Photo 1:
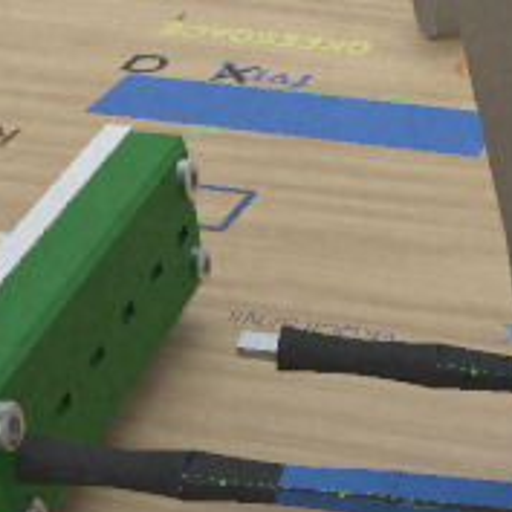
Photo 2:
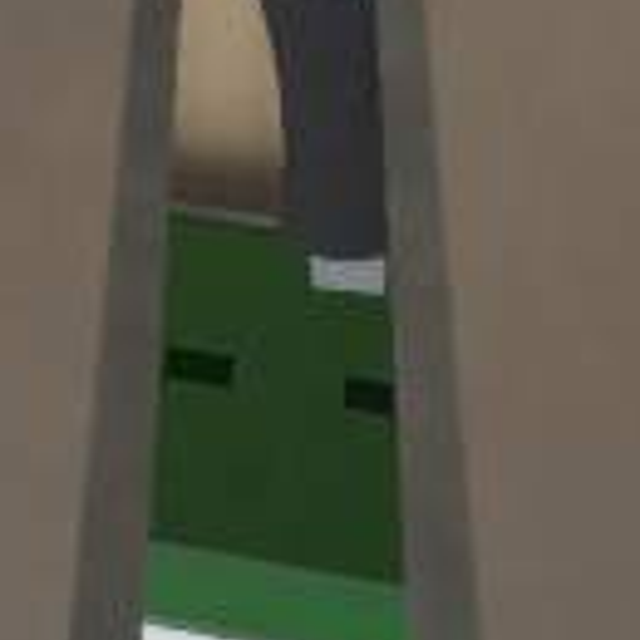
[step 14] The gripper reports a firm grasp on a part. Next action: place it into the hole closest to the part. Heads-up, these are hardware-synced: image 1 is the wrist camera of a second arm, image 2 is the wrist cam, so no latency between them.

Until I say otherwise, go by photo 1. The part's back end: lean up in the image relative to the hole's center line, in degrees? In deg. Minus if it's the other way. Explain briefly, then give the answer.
Tip at [239, 343]
30 mm back along its center line: [433, 365]
If it were straight, that would be at [430, 360]
The difference has a component of 4.2 px down in the image
At about 6.73 px/mm, that's 4.2 / 6.73 = 0.6 mm
Its back end leans asin(0.6 / 30) = 1° that way, so its tip points up in the image
So: -1
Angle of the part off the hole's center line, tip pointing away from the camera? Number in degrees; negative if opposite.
-7
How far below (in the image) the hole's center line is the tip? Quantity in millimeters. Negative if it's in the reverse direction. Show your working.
Tip at [239, 343], hole at [97, 358]
Gap along the axis ≈ 22.5 mm
Pushed straight in, it lands at [99, 331]
Its miss has a component of 27.3 px up in the image
Scale that way ≈ 6.61 px/mm
Offset = 27.3 / 6.61 = 4.1 mm
So: -4.1
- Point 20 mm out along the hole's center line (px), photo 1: [221, 370]
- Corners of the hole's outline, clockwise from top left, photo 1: [102, 343], [105, 357], [92, 374], [89, 360]
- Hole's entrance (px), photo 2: [379, 395]
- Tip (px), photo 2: [351, 279]
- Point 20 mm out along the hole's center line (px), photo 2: [391, 257]
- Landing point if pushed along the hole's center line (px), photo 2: [342, 435]
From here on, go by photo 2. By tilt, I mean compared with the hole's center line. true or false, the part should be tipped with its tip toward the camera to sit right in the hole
false
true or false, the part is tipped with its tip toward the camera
true
